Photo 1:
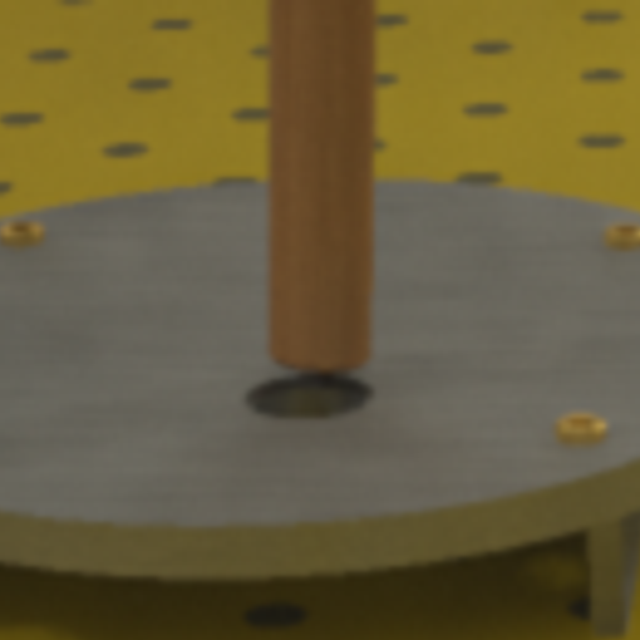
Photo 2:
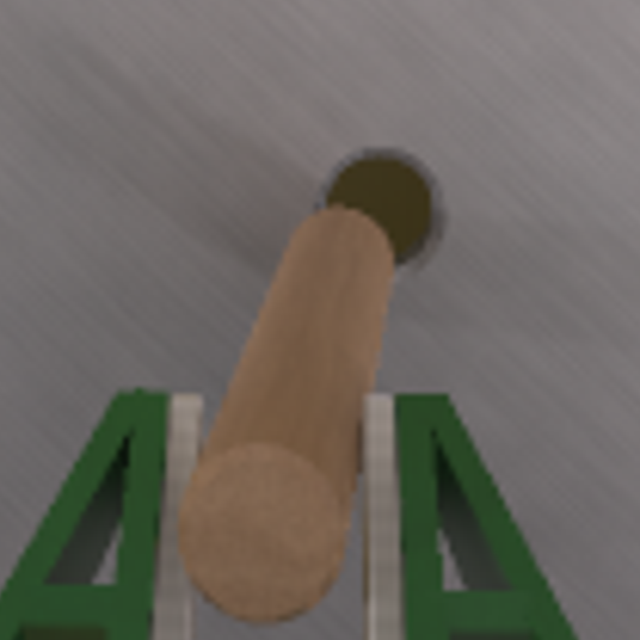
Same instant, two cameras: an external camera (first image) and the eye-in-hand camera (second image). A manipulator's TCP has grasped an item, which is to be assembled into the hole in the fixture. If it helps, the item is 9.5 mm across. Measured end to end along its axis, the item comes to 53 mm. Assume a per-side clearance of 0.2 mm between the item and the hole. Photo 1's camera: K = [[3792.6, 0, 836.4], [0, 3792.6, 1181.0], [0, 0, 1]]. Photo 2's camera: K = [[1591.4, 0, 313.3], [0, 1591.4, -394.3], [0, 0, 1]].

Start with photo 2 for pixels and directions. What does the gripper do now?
Swing the item's rear end 7° right, pivoting on its tip. Move the item 3.7 mm right and 3.5 mm toward the top of the picture. Then push it straight in.
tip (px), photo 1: (319, 361)
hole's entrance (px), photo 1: (309, 396)
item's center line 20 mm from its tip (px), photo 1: (322, 141)
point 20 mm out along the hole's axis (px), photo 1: (291, 180)
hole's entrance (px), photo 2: (380, 215)
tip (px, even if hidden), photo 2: (340, 261)
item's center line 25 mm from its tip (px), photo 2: (311, 361)
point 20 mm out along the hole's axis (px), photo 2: (394, 278)
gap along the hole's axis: 1.6 mm
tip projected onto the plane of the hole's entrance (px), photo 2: (339, 256)
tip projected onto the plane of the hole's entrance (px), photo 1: (321, 377)
